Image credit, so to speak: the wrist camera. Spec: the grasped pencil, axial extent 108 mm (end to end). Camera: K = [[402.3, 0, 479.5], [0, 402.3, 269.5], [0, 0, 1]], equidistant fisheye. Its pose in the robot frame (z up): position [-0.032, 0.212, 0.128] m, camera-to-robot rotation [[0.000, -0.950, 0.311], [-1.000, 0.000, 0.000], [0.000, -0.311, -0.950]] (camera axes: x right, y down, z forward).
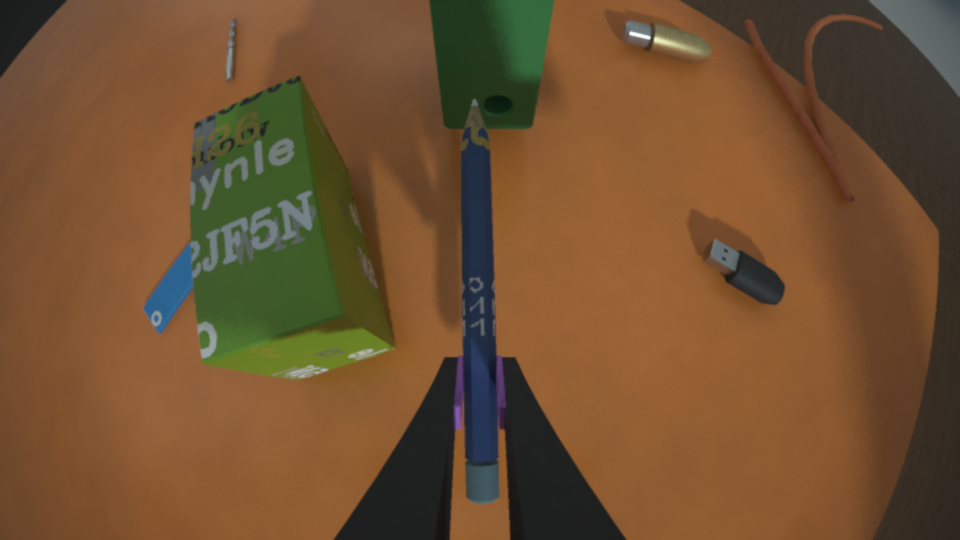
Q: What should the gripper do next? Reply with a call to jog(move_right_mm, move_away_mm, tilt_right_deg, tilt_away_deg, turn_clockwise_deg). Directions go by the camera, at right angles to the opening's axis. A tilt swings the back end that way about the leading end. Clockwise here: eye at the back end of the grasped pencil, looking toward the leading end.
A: jog(7.2, 13.8, -1, -5, 0)

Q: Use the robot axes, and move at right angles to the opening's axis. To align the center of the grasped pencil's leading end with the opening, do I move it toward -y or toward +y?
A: -y

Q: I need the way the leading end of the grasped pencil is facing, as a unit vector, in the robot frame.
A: [1.00, 0.02, 0.08]

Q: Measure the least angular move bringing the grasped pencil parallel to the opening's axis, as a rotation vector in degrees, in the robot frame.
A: [0, 5, -1]

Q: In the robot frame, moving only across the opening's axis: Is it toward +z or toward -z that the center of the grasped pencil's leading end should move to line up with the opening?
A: -z

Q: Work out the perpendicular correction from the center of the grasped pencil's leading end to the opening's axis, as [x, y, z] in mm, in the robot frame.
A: [0.0, -7.5, -13.6]
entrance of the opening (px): (497, 106)
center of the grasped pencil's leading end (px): (474, 99)
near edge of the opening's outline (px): (497, 97)
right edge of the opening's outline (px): (512, 106)
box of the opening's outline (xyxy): [483, 97, 512, 115]
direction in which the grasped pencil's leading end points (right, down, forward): [-0.02, -0.97, 0.23]
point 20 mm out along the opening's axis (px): (499, 154)

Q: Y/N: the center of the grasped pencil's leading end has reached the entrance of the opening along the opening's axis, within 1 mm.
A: no
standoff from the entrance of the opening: 0.009 m
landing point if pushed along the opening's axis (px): (474, 78)
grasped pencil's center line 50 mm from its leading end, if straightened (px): (473, 260)
